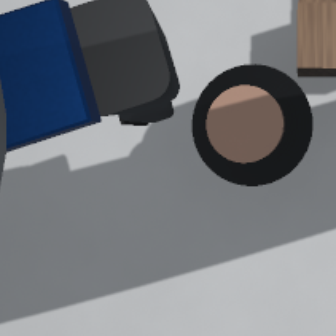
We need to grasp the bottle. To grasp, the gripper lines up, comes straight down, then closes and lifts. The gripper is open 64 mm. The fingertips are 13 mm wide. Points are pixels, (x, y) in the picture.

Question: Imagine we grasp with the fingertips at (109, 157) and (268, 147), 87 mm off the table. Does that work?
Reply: No.
